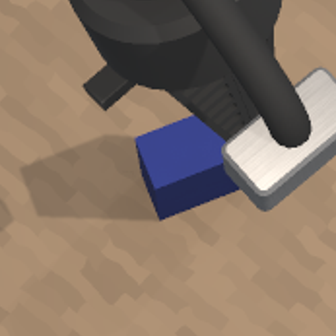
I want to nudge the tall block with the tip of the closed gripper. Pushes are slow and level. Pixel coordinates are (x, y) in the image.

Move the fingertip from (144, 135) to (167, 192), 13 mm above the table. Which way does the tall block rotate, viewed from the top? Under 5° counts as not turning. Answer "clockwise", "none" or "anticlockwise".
anticlockwise
